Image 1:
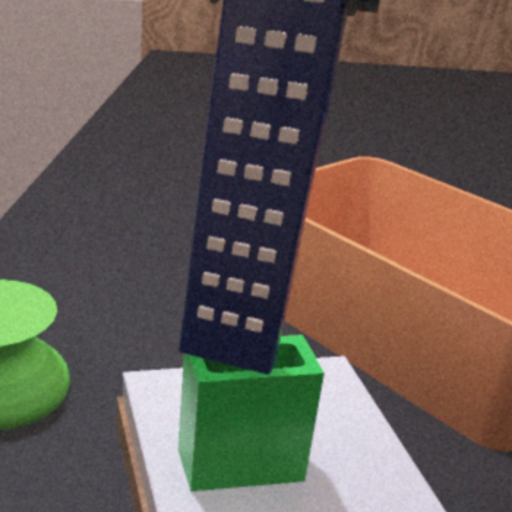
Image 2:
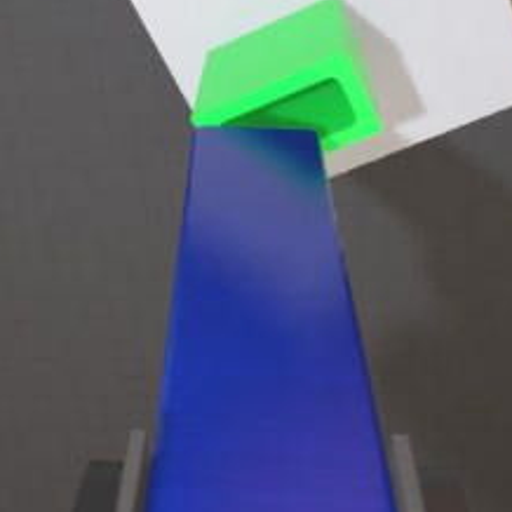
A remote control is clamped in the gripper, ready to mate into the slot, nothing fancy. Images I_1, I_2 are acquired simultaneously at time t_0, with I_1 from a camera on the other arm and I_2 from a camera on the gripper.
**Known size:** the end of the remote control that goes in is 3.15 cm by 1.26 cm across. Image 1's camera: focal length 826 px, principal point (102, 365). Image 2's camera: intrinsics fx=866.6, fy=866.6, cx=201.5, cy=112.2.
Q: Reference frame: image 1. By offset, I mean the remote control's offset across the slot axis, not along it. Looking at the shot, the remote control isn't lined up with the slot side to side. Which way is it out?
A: Left
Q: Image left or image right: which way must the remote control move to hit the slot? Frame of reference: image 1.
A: Image right
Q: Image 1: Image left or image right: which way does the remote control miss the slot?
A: Image left
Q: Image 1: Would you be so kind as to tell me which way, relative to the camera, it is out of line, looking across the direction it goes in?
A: Toward the camera
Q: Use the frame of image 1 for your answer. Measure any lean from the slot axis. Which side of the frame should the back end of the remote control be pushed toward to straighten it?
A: Left
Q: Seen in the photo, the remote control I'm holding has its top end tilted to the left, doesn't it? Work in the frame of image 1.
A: No
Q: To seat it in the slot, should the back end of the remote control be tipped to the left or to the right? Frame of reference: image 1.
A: left
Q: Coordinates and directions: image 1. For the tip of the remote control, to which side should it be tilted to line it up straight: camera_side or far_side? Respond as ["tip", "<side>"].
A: ["tip", "far_side"]
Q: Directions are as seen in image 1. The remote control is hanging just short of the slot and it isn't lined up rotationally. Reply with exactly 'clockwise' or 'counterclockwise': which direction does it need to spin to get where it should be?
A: counterclockwise
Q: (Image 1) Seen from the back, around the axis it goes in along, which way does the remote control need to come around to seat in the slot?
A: Counterclockwise
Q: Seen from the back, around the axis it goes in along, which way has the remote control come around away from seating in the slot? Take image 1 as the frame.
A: Clockwise
